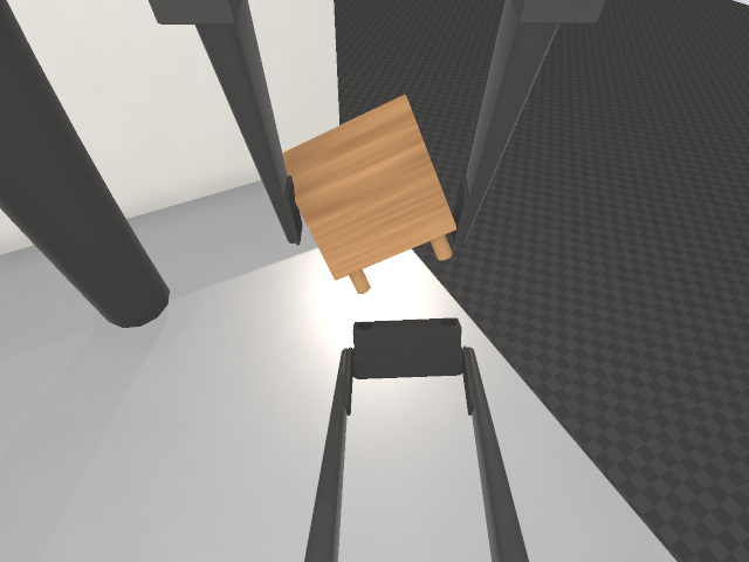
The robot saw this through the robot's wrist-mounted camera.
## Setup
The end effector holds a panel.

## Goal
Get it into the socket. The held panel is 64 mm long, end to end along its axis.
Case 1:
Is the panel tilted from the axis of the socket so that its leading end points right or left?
Right
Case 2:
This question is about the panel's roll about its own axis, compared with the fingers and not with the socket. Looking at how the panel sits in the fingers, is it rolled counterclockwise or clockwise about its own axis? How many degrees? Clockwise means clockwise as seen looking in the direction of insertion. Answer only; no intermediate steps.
0 deg
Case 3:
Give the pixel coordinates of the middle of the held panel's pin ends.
(404, 274)
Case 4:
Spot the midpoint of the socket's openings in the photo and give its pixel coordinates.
(406, 324)
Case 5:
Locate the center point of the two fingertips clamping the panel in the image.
(376, 234)
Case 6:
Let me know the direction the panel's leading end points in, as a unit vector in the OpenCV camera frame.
[0.40, 0.86, 0.30]
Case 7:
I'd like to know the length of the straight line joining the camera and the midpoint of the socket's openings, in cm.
18.5 cm
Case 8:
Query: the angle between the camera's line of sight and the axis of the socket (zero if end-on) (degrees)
64 deg
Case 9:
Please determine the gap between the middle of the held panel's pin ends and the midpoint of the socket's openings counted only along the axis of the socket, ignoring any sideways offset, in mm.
23.2 mm
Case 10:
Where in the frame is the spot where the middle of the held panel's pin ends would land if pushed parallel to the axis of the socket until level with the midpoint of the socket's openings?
(405, 324)
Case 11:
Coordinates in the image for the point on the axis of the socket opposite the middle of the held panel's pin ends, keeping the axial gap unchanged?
(404, 274)
